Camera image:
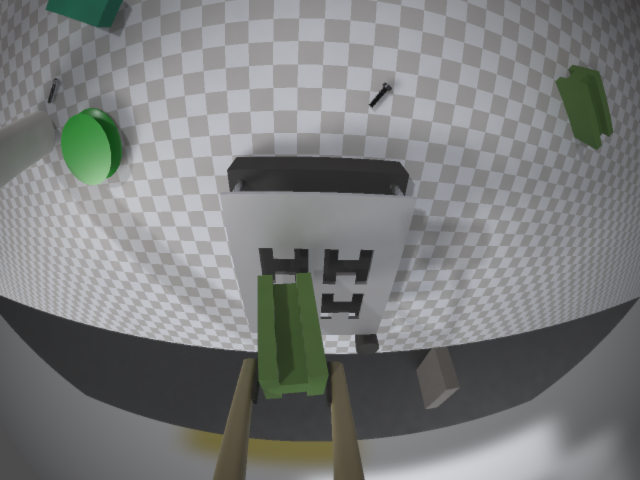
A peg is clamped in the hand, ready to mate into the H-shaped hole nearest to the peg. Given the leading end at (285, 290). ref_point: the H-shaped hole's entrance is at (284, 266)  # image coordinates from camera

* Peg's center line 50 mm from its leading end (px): (292, 370)
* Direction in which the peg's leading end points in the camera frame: [-0.15, -0.65, 0.75]
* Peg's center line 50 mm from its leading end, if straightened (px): (278, 368)
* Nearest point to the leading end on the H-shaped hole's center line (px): (282, 285)
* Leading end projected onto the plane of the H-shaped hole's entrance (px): (287, 272)

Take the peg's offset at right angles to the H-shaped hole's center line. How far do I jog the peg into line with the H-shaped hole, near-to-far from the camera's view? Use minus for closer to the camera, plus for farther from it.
-4 mm

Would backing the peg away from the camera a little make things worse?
Yes

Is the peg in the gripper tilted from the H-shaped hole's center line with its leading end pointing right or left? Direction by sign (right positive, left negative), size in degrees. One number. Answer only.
-8

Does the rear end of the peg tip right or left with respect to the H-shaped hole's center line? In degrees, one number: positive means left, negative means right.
-8

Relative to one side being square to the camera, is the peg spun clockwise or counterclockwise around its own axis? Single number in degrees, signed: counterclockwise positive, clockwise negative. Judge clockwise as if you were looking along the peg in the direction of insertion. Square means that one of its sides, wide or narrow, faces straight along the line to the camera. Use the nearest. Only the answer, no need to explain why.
-1
